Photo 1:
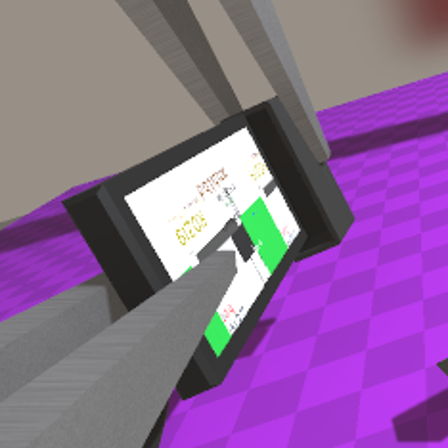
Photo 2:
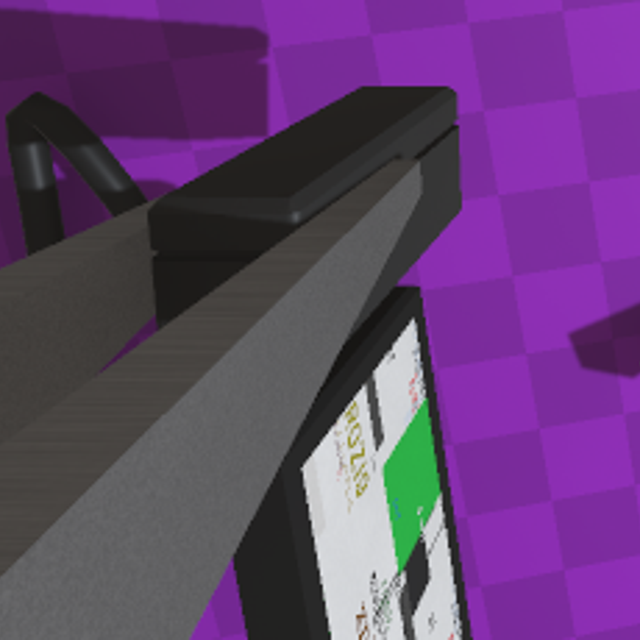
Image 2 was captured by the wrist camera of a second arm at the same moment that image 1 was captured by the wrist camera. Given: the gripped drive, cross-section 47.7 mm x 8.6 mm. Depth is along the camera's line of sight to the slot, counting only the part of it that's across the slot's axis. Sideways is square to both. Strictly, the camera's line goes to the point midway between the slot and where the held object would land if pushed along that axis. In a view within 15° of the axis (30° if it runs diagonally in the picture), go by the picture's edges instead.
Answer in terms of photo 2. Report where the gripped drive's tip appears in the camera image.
[334, 355]
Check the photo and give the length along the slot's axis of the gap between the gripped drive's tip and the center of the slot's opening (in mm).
10.8 mm
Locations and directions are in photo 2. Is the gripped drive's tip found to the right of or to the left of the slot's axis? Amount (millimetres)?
Left, 1.7 mm
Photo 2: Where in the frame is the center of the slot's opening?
[341, 277]
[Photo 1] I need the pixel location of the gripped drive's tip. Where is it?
[265, 180]
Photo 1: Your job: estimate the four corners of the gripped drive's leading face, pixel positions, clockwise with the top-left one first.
[226, 125], [242, 117], [303, 233], [287, 240]
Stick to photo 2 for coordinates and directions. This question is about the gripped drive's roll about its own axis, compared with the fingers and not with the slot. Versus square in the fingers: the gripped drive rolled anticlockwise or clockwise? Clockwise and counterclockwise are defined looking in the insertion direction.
Anticlockwise
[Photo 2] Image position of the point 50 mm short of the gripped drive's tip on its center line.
[379, 630]
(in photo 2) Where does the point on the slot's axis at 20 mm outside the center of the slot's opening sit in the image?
[348, 390]
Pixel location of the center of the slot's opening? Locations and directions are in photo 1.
[281, 184]
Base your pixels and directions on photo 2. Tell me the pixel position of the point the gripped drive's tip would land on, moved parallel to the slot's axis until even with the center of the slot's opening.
[330, 292]
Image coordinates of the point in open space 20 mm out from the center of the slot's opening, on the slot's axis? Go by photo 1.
[260, 202]
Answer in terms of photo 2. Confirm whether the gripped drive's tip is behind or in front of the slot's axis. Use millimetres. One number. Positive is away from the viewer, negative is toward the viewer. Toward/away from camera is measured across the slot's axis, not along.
-4.5
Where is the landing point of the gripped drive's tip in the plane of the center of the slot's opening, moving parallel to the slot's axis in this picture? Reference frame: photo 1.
[276, 171]
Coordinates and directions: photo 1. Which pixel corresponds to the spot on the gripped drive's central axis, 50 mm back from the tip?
[210, 233]
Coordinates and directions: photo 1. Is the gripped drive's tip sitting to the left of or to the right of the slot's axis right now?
Left
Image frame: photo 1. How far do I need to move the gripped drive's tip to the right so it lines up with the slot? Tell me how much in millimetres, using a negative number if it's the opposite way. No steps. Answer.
1.3
